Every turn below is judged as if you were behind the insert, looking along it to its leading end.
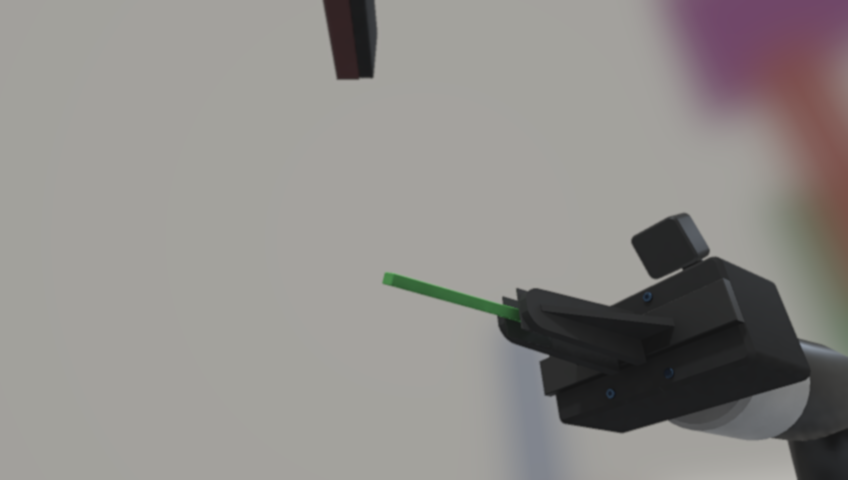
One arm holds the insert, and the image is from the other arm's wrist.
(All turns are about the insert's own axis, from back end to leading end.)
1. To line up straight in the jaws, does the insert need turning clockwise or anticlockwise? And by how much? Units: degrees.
30° clockwise
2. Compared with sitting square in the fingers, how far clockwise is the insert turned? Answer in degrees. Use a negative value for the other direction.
-30
